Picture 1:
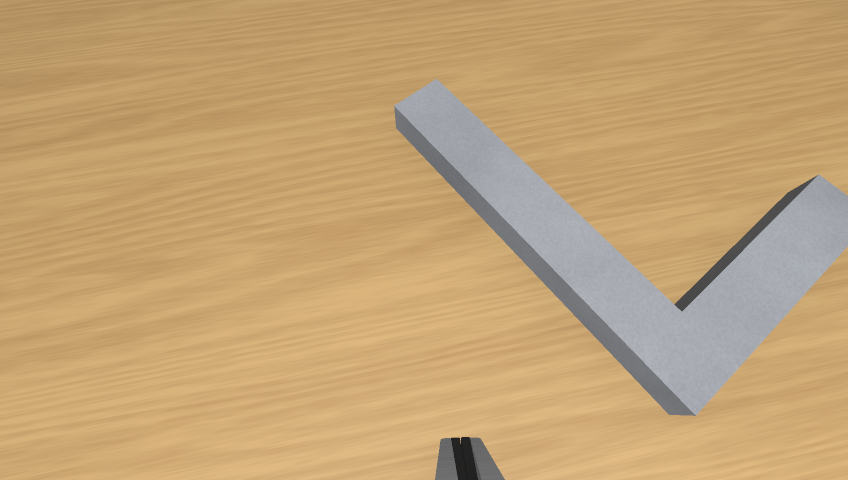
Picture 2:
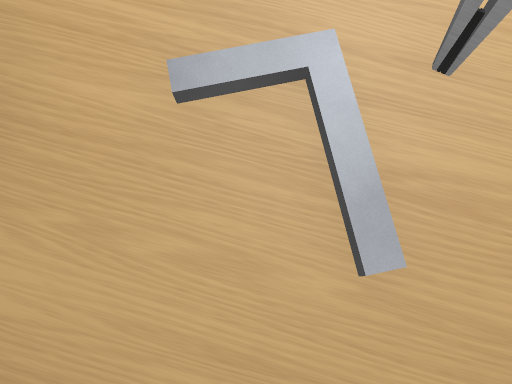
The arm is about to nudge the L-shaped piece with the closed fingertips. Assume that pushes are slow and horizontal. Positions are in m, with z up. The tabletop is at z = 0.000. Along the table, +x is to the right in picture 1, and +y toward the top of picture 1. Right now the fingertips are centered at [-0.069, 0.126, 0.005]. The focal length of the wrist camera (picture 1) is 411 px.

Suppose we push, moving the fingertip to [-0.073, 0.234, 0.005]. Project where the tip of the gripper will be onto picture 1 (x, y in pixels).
[439, 104]

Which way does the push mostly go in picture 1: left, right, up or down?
up

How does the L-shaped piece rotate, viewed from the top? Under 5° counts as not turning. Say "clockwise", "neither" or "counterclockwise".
clockwise

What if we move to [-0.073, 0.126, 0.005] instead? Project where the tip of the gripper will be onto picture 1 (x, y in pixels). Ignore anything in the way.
[446, 445]
